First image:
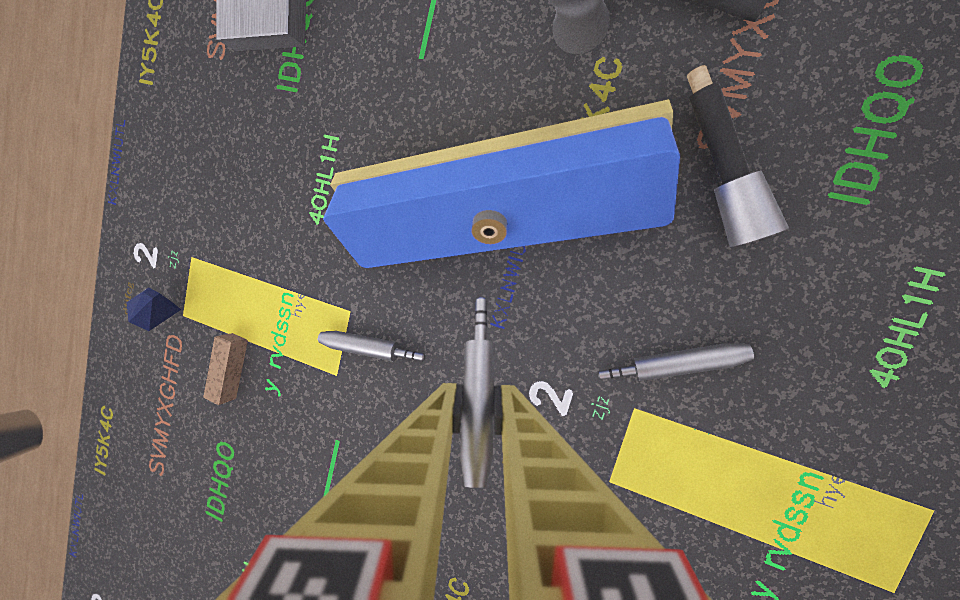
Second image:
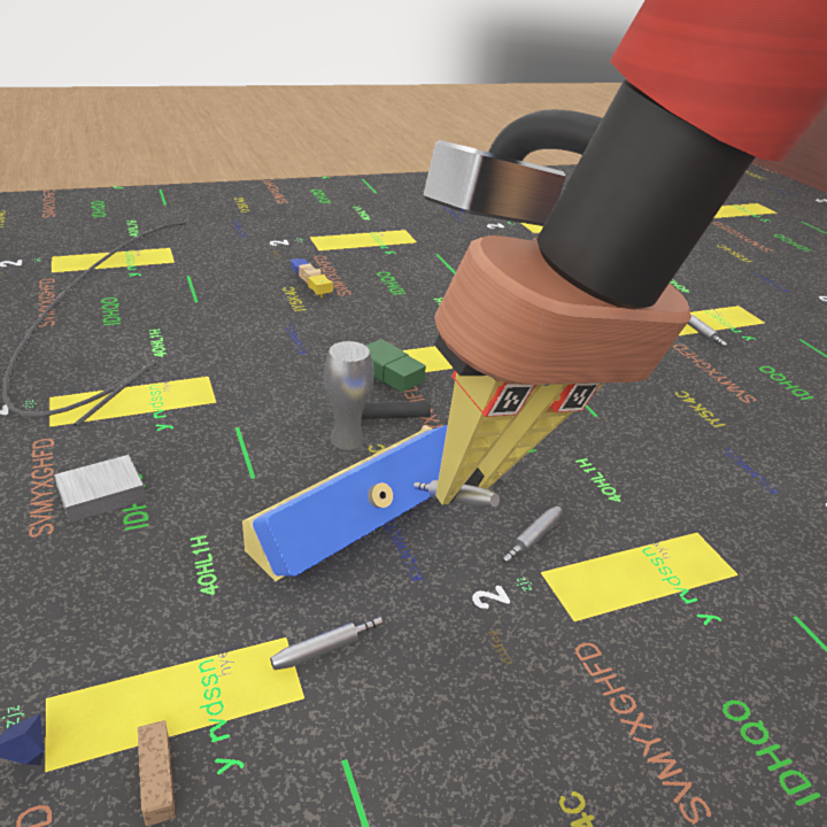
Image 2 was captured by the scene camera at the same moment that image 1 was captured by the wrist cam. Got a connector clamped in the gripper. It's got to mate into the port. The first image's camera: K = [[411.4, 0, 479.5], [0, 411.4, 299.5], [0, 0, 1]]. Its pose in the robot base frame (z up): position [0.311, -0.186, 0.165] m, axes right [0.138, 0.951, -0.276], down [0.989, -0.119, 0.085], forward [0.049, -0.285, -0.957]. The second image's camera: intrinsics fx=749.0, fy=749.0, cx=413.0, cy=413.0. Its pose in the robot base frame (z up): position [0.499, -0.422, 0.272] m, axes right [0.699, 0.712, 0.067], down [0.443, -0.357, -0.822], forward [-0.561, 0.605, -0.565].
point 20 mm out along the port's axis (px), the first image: [484, 276]
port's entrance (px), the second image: [382, 495]
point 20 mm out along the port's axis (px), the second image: [404, 490]
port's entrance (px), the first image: [489, 232]
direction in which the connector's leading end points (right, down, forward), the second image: [-0.63, -0.04, 0.77]

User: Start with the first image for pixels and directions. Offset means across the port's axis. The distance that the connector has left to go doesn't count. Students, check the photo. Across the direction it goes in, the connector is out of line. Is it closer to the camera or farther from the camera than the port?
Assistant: Closer

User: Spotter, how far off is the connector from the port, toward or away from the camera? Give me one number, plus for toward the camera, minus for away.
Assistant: +1.5 mm
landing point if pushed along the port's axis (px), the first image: [488, 228]
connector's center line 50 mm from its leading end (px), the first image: [475, 479]
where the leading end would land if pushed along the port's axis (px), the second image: [382, 492]
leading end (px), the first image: [481, 299]
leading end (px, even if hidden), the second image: [416, 485]

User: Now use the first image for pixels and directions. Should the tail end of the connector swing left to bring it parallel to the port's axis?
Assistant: yes

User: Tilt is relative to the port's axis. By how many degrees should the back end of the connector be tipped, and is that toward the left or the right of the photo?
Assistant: 4°, toward the left.

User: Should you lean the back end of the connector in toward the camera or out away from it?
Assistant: toward
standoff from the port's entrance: 29.8 mm
